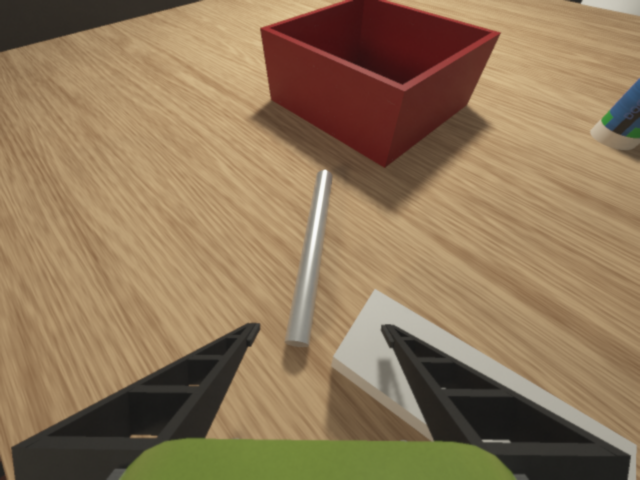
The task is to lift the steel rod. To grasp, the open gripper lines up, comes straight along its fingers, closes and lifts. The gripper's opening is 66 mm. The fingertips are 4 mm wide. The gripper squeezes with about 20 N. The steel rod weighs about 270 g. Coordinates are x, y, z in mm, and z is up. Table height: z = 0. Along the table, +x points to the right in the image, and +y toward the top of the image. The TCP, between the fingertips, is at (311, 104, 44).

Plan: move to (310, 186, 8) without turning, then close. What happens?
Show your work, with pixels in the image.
Open fingertips: (280, 239) and (358, 240)
Their height above the table: 8 mm
Way in: clear.
The fingers overlap it by 12 mm from their tips.
Width at the pads: 16 mm
Once gripped, the pads press on it about 10° from head-on.
Weight: about 270 g
Center of mass: (313, 243)
The pads can hold that.
Answer: It's held firmly, and lifts cleanly.
